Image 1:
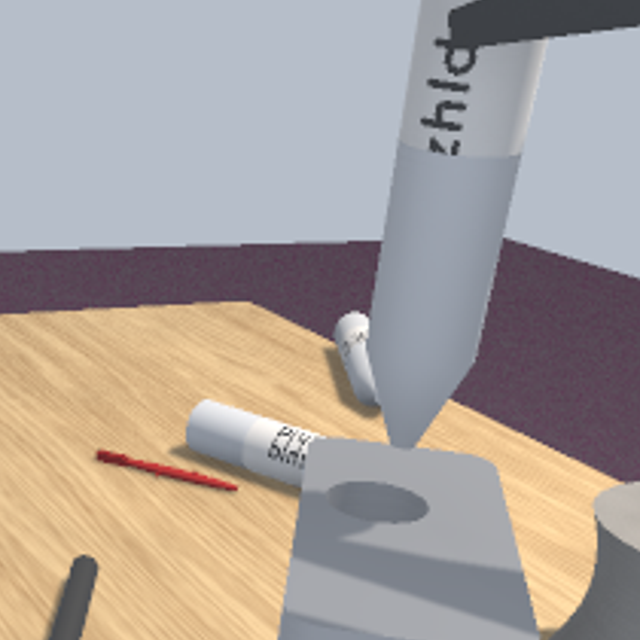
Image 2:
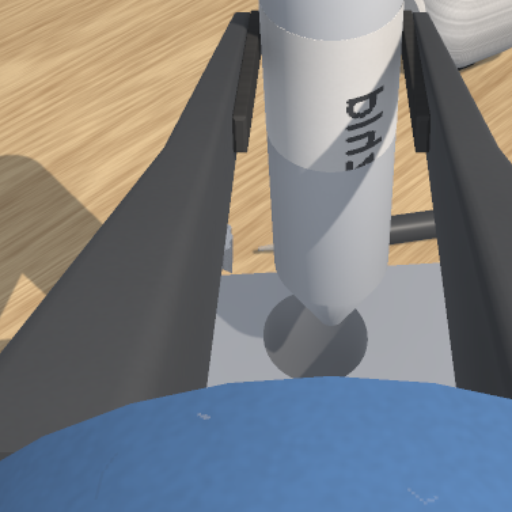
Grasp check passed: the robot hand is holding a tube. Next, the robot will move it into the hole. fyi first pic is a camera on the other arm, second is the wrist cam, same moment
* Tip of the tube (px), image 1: (402, 443)
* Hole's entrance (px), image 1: (377, 501)
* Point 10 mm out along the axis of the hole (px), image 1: (384, 462)
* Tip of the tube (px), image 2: (331, 314)
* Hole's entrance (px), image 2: (315, 335)
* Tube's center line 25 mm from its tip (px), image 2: (331, 247)
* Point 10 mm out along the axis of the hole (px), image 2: (318, 311)
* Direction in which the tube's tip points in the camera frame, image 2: [0.00, 0.74, 0.67]
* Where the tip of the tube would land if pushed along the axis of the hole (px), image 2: (326, 347)
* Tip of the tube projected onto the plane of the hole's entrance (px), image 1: (391, 499)
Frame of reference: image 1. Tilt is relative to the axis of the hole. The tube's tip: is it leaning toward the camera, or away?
away
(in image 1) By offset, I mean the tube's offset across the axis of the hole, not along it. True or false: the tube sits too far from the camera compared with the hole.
True
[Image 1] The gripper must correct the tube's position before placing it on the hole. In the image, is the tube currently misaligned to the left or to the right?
To the right
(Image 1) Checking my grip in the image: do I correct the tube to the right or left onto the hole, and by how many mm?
Left, 3 mm
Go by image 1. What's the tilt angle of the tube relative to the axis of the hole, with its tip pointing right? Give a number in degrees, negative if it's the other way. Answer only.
0
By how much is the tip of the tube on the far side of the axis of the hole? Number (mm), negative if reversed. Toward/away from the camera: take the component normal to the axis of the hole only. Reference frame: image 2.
-3
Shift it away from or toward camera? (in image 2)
Away
